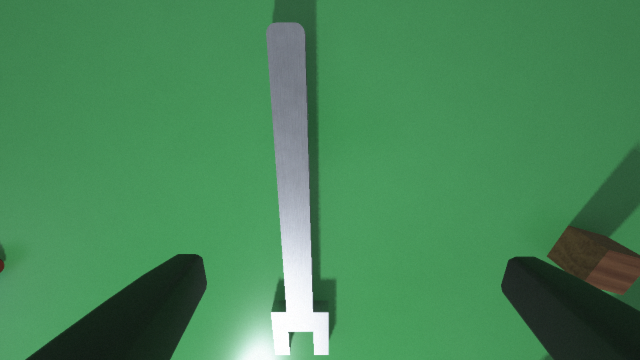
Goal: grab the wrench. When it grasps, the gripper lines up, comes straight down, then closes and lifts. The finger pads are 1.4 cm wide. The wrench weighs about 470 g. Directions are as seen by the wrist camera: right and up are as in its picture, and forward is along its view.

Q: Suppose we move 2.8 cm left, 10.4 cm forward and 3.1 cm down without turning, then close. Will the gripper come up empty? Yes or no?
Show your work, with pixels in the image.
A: Open fingertips: (227, 265) and (364, 266)
Their height above the table: 0.8 cm
Way in: clear.
The fingers overlap it by 0.4 cm from their tips.
Width at the pads: 1.9 cm
Once gripped, the pads press on it head-on.
Weight: about 470 g
Center of mass: (296, 237), 2.3 cm horizontally from the middle of where it's gripped
The pads can hold that.
Answer: No
